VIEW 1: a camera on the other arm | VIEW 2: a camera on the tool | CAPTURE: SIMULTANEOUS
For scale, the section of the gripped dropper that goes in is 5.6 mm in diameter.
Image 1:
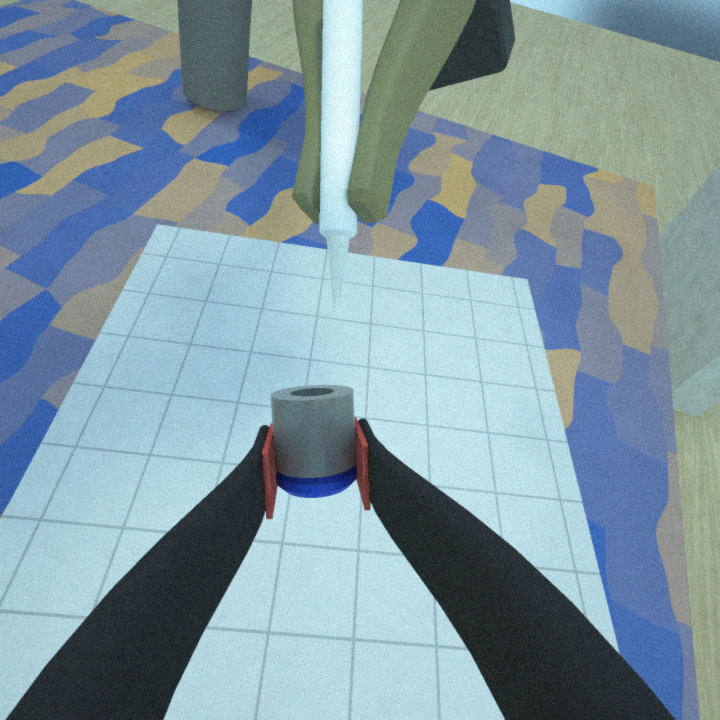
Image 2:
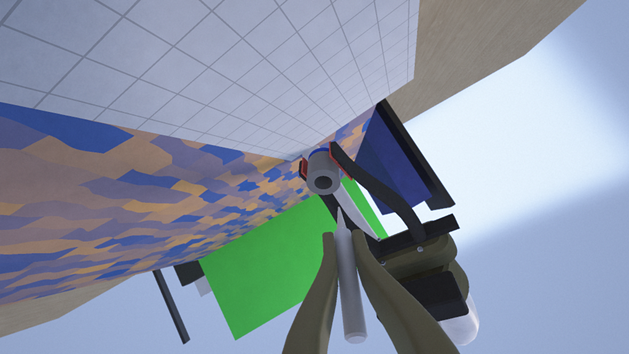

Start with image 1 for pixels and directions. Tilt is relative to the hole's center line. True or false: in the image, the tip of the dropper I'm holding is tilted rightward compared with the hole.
False

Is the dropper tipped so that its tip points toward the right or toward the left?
Its tip points toward the left.

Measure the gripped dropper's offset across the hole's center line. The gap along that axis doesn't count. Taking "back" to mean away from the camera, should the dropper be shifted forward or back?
back

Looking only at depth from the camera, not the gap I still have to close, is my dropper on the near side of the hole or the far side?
It's on the near side.

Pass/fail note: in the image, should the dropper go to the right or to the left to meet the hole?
To the left

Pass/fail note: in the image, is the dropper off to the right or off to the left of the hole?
Off to the right
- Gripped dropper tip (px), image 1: (336,312)
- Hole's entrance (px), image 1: (312,391)
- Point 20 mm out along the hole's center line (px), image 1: (307,314)
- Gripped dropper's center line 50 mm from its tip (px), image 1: (341,95)
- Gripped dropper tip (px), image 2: (338,207)
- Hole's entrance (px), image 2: (323,182)
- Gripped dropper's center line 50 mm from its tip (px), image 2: (349,289)
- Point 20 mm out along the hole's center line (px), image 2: (323,206)
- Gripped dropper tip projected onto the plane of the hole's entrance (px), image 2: (337,183)
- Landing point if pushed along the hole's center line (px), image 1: (340,394)

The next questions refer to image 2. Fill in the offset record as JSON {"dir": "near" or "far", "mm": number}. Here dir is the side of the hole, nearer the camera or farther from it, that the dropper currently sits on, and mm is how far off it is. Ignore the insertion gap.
{"dir": "far", "mm": 1}

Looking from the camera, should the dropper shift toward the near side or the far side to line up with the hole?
Near side
